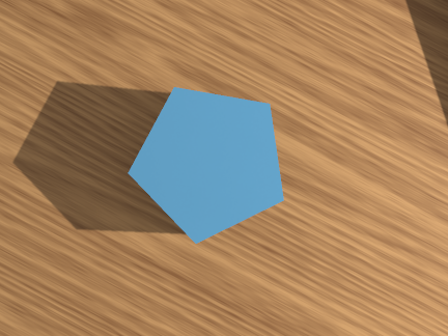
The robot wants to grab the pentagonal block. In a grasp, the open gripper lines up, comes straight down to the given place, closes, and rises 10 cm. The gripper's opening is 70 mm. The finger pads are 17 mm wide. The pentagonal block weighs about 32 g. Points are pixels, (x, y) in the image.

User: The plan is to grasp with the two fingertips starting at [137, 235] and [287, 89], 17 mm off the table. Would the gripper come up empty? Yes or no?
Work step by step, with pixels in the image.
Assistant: Way in: clear.
The fingers overlap it by 3 mm from their tips.
Width at the pads: 48 mm
Once gripped, the pads press on it head-on.
Weight: about 32 g
Center of mass: [211, 161], 1 mm horizontally from the middle of where it's gripped
The pads can hold that.
Answer: No
